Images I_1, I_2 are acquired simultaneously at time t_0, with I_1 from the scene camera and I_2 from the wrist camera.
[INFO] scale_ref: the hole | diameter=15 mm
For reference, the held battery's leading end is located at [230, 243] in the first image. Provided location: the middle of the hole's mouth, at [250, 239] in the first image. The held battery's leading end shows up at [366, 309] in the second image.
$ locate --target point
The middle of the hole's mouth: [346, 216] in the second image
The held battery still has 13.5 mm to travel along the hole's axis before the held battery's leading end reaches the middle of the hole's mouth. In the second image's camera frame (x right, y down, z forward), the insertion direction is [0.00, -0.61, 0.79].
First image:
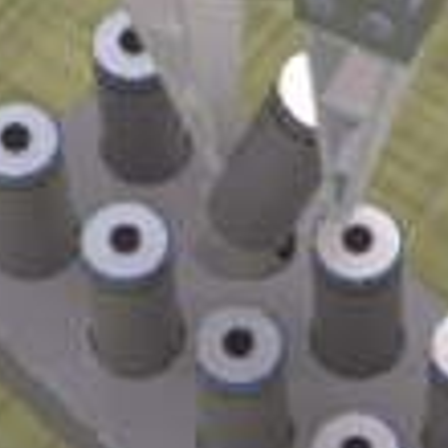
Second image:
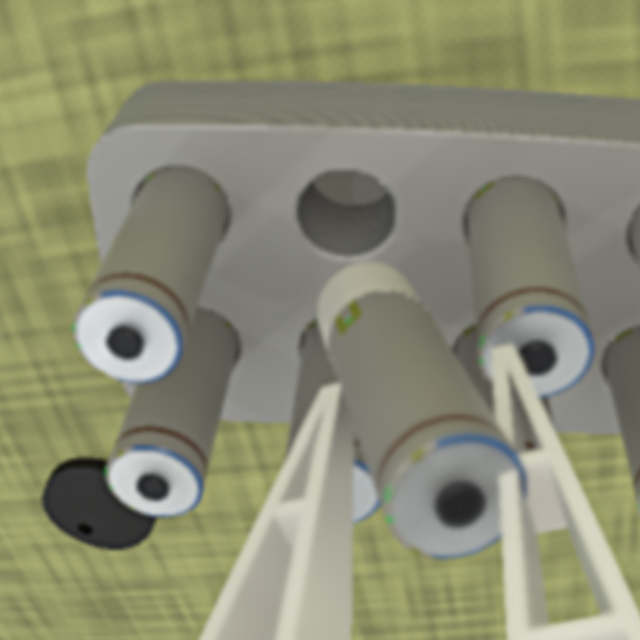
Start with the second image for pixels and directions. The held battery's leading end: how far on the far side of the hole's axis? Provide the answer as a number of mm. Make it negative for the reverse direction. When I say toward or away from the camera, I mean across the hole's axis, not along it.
7.1

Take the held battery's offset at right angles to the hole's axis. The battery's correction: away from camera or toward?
Toward the camera.

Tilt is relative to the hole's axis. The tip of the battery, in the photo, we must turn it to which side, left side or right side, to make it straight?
right

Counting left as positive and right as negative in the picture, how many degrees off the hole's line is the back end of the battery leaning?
-11°

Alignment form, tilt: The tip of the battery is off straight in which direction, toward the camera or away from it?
The tip is off straight by 14° away from the camera.

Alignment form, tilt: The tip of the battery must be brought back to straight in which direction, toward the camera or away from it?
The tip must be brought back 14° toward the camera.

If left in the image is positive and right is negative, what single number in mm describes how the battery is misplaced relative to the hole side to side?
-4.4 mm

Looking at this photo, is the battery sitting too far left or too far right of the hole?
It's sitting too far right.
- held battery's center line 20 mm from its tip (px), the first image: [266, 185]
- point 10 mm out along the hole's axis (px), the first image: [248, 210]
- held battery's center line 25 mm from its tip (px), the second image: [403, 386]
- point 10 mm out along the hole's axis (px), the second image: [341, 250]
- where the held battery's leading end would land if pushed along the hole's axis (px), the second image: [370, 259]
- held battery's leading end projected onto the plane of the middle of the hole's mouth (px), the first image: [233, 282]

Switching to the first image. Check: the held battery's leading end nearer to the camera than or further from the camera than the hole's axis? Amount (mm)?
7.7 mm nearer

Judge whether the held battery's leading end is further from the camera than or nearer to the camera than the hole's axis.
nearer
